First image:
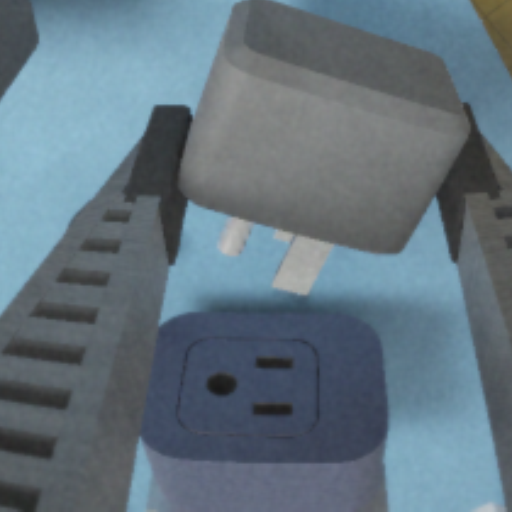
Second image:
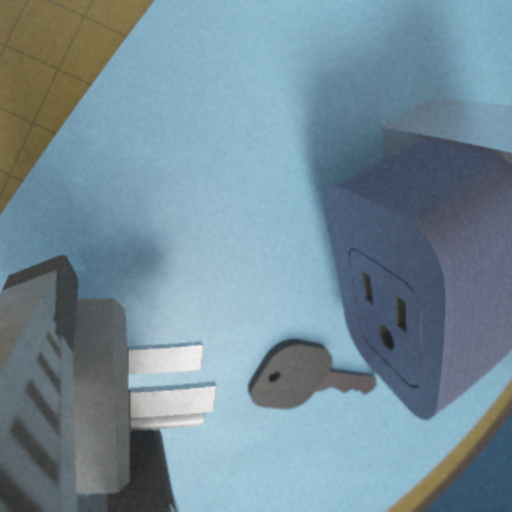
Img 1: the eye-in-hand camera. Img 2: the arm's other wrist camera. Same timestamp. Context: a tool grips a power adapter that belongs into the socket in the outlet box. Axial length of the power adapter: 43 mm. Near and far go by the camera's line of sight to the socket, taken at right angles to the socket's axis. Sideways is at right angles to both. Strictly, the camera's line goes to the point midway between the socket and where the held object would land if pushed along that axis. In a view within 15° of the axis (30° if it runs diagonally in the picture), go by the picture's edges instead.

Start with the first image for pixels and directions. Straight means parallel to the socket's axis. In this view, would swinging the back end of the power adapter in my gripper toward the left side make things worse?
No
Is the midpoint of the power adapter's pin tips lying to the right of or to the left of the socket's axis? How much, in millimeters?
Right, 5 mm
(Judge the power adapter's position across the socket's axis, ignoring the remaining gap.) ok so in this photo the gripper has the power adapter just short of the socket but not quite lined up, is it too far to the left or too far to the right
too far to the right
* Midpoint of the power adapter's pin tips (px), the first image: (261, 257)
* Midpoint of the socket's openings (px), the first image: (249, 384)
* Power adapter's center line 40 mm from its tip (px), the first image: (345, 72)
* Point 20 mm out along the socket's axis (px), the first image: (242, 329)
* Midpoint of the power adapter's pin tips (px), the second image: (206, 393)
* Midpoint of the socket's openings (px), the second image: (385, 318)
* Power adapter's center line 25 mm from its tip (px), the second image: (78, 400)
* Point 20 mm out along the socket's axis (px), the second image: (307, 363)
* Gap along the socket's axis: 41 mm
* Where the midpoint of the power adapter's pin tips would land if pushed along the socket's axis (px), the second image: (384, 302)
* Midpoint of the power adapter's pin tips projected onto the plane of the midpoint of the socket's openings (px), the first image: (271, 386)
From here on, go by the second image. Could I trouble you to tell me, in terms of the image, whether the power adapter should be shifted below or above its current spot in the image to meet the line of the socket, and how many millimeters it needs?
Below, 3 mm
